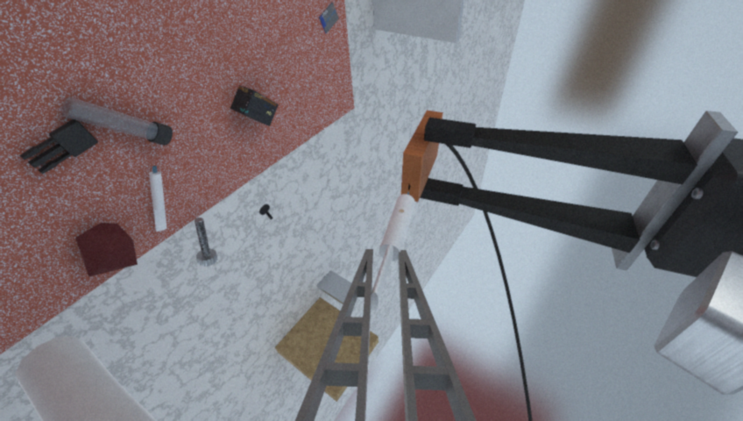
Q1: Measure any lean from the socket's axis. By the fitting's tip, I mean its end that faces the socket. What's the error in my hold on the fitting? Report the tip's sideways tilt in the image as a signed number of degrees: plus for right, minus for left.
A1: -3.9°

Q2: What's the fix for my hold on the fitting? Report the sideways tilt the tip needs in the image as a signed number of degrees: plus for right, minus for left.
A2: 3.9°

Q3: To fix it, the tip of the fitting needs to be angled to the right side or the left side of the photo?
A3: It needs to be angled to the right side.

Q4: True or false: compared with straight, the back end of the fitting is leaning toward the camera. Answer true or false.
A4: true

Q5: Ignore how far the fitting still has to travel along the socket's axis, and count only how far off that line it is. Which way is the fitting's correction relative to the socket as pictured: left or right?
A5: Left

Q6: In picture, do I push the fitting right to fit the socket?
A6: No

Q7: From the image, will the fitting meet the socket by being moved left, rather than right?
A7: Yes
